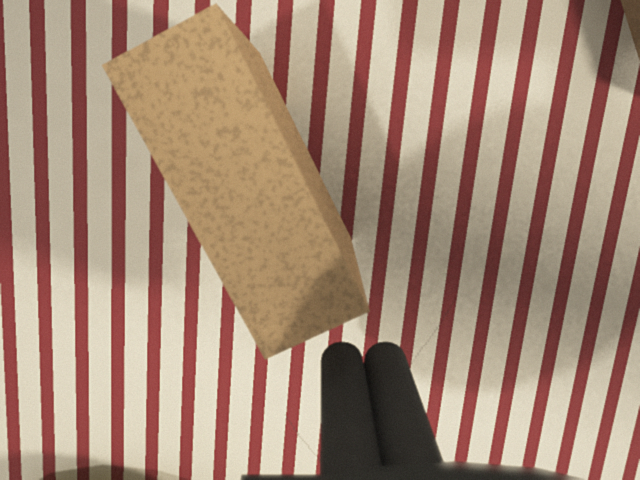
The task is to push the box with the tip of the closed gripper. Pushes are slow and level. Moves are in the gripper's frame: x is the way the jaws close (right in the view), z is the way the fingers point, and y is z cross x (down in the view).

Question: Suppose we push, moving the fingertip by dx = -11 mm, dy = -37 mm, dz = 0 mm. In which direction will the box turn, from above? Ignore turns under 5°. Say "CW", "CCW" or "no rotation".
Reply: CCW

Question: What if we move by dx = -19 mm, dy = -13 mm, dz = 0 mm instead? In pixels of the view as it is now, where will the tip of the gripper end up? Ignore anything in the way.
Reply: [283, 331]
